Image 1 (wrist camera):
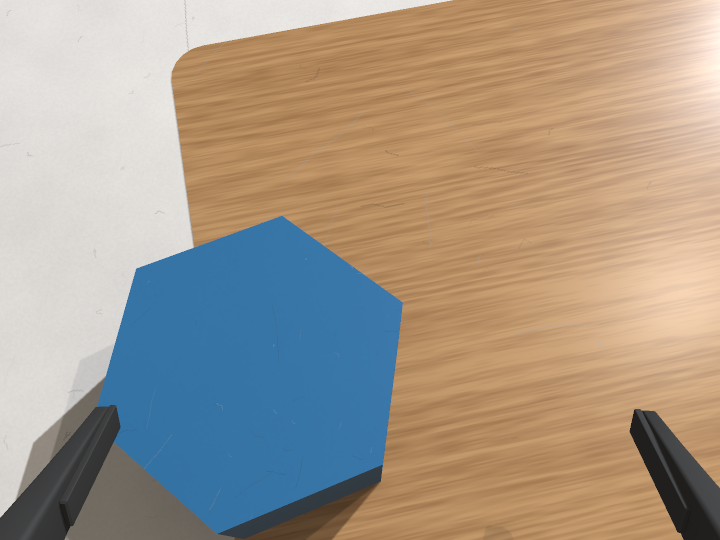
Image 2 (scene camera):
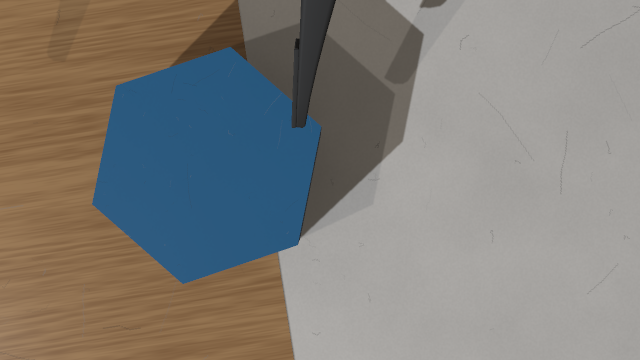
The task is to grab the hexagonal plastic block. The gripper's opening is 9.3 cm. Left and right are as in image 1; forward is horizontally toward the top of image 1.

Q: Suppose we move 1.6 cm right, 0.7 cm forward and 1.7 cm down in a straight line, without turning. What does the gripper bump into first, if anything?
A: The hexagonal plastic block
